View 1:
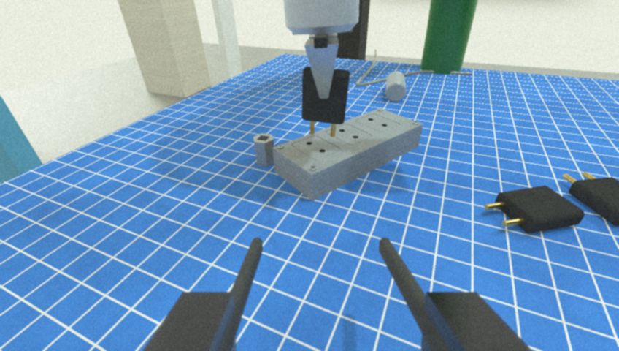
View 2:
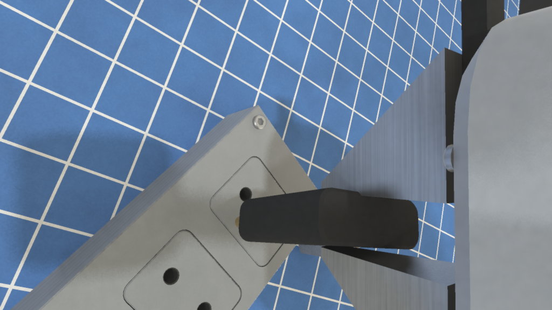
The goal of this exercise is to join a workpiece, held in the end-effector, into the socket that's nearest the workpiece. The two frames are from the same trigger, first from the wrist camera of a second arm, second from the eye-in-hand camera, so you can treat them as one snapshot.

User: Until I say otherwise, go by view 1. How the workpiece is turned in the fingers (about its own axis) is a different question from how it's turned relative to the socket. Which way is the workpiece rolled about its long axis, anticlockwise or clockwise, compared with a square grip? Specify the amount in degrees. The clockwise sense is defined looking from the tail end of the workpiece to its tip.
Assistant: clockwise, 8 deg
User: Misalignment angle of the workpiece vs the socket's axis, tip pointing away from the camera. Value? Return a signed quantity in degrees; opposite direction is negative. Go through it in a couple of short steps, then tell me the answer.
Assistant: If it were straight, the workpiece would be seen about 64° from end-on
It's seen about 59° from end-on
Its tail end leans 64 - 59 = 5° nearer to the camera, so its tip points further from the camera
Answer: 5
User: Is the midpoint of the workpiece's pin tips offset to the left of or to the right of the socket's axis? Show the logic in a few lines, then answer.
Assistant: Tip at (322, 134), socket at (315, 146)
Gap along the axis ≈ 10.3 mm
Pushed straight in, it lands at (322, 144)
Its miss has a component of 6.5 px to the right
Scale that way ≈ 1.08 px/mm
Offset = 6.5 / 1.08 = 6.0 mm
Answer: right
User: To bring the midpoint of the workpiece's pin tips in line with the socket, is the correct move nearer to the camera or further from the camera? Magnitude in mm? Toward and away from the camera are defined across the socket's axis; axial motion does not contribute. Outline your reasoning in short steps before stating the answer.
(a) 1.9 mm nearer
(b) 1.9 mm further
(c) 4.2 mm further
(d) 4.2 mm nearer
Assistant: View 1: tip at (322, 134), socket at (315, 146)
View 2: tip at (261, 224), socket at (258, 211)
Let g be the gap along the axis, d the offset away from view 1's camera, and s the offset to the right in view 1
s ≈ 6.0 mm
In view 1 it looks 10.9 mm out along the axis: 0.88 g + 0.48 d - 0.01 s = 10.9
In view 2 it looks 4.9 mm across the axis (down is positive): 0.99 d + 0.13 s = 4.9
Solving: g = 10.2 mm, d = 4.2 mm
Answer: d
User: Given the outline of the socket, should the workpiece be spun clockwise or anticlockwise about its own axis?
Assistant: clockwise
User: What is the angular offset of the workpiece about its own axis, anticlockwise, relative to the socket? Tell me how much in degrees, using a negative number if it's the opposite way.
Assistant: 40
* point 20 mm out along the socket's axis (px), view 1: (315, 126)
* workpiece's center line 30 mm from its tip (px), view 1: (324, 104)
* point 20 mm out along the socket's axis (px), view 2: (288, 212)
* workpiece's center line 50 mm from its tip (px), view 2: (354, 221)
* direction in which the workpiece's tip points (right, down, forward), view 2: [-0.55, 0.17, 0.82]
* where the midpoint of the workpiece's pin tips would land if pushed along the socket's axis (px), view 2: (247, 222)
